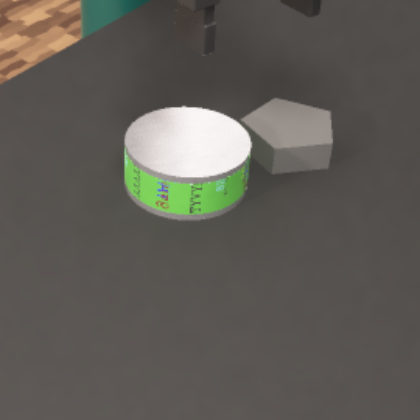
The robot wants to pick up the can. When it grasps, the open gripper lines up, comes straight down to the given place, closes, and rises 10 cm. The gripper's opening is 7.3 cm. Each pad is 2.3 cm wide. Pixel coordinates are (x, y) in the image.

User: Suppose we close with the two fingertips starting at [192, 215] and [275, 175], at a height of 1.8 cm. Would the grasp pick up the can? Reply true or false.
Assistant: false
